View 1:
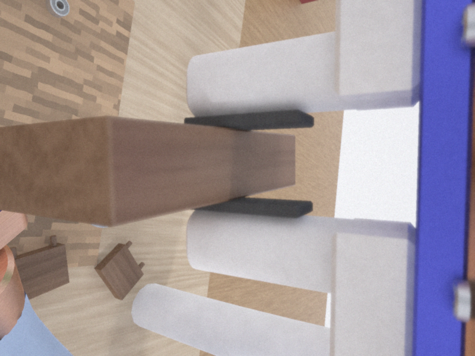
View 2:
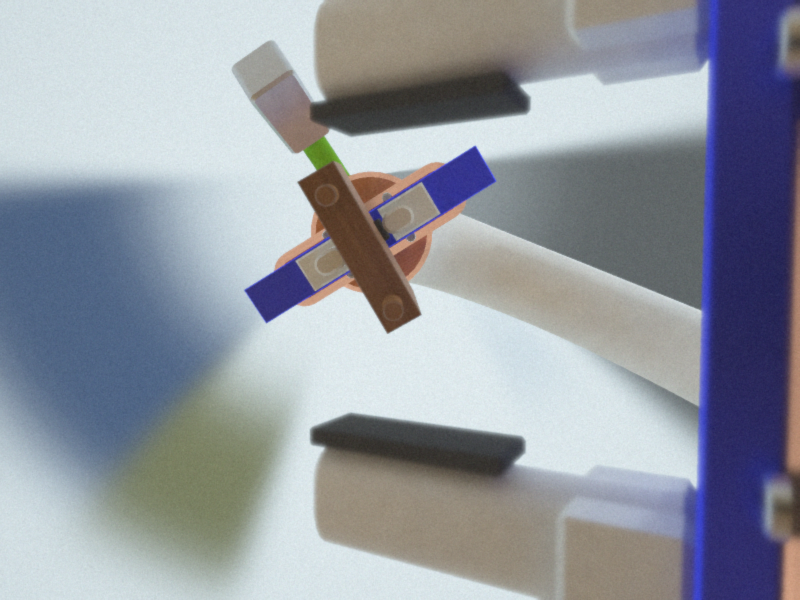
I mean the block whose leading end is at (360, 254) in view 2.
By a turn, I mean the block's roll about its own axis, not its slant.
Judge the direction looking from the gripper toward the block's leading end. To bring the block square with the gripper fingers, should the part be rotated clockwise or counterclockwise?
clockwise
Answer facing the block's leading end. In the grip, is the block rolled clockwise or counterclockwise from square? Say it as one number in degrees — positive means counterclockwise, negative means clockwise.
-2
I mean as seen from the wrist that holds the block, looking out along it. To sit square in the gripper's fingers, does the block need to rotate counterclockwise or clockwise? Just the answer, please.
clockwise
